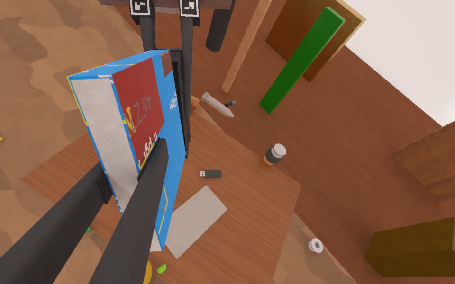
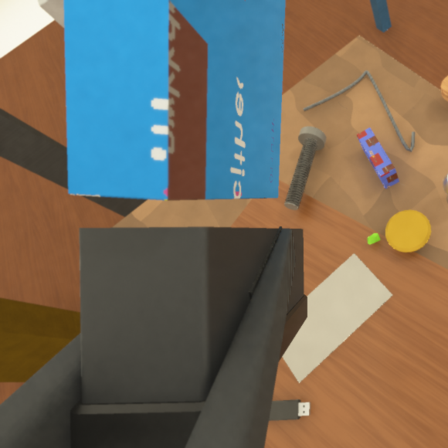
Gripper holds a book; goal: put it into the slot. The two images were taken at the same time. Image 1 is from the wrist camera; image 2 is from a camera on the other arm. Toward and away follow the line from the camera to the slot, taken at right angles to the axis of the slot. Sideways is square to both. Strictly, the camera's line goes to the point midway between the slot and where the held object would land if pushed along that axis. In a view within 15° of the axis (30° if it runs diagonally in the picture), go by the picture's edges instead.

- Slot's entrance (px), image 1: (171,116)
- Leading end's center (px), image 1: (170,108)
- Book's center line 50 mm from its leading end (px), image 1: (155,135)
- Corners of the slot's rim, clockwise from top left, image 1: (151,61), (177,61), (186,157), (167,158)
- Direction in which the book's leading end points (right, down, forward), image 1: [-0.06, -0.48, 0.88]
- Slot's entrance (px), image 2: (241,228)
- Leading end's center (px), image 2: (222,197)
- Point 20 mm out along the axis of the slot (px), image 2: (240,165)
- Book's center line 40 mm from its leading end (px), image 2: (225,49)
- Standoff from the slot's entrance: 8.9 mm
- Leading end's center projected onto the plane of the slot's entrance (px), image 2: (223,228)
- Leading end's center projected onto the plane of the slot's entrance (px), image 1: (171,104)

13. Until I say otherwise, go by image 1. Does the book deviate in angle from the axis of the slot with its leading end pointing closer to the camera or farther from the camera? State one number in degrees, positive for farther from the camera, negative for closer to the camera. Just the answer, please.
3.9

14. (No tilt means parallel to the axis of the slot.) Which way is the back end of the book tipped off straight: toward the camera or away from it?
The back end is tipped toward the camera.

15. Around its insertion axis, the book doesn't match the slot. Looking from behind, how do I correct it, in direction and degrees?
Clockwise by 3.6°

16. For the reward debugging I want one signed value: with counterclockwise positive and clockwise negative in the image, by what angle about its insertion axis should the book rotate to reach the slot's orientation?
-3.6°

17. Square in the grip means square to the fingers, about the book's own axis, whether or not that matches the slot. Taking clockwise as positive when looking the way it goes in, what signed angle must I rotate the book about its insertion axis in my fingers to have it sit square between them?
2.1°

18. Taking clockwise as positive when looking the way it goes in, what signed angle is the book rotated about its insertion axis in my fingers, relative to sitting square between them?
-2.1°

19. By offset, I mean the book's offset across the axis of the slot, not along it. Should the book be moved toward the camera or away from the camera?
away from the camera

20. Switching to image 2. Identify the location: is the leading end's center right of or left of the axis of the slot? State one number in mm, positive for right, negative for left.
-5.1

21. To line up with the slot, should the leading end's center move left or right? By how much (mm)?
Right, 5.1 mm

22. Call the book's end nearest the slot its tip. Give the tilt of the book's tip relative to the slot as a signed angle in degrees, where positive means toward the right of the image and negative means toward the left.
-1.9°

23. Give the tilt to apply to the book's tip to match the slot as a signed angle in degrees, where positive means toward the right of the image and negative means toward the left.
+1.9°
